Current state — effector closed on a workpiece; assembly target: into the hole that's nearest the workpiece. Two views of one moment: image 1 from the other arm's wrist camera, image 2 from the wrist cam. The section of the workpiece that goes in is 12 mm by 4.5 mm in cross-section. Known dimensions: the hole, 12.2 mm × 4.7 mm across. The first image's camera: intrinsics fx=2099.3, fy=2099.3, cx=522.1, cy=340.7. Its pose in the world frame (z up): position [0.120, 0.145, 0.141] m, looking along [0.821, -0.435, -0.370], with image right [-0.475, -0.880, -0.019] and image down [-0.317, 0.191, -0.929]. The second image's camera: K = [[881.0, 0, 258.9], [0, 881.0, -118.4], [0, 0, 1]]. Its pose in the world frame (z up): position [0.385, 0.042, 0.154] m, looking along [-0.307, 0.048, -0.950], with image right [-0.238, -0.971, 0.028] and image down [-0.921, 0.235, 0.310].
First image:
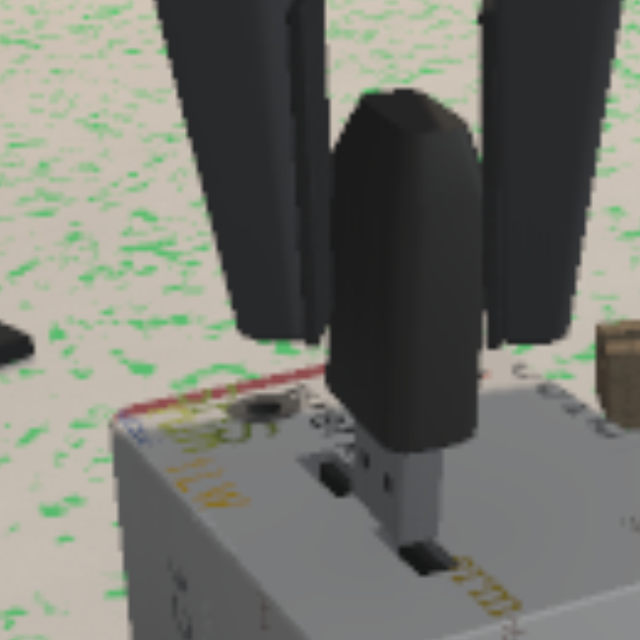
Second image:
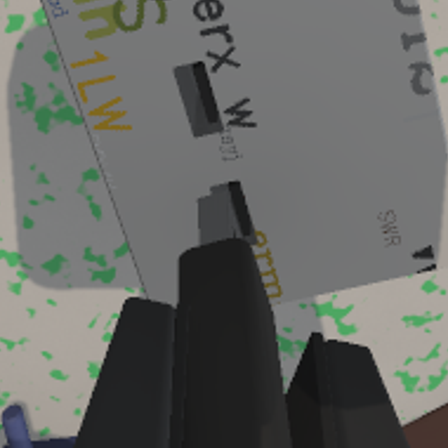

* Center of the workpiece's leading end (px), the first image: [394, 516]
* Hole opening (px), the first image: [415, 547]
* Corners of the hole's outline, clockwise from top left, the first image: [370, 530], [410, 519], [462, 566], [420, 577]
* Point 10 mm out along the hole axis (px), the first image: [412, 460]
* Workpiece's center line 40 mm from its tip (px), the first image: [411, 151]
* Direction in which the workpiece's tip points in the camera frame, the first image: [-0.07, 0.91, 0.42]
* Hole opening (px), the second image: [234, 215]
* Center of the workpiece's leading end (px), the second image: [221, 223]
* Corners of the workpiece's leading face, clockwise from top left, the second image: [196, 197], [226, 189], [246, 248], [217, 256]
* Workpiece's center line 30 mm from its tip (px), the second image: [236, 410]
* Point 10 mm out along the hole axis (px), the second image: [234, 262]
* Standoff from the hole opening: 0.0033 m
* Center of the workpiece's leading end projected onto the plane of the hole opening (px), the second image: [222, 208]
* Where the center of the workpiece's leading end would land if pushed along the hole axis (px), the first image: [395, 544]
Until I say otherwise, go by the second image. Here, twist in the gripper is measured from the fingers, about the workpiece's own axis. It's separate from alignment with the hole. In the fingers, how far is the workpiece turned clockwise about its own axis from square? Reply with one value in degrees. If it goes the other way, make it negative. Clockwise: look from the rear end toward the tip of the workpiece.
-31
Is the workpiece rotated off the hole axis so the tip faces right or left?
Left
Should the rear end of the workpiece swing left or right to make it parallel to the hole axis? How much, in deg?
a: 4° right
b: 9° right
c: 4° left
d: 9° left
c
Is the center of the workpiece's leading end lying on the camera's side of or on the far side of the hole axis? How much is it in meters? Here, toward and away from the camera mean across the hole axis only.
Camera's side, 0.0013 m
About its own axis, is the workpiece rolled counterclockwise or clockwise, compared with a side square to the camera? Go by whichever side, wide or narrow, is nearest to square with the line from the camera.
Counterclockwise
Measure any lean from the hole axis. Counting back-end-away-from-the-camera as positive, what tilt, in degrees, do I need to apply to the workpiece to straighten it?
-4 degrees
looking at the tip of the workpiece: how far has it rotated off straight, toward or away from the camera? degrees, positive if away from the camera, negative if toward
-4°
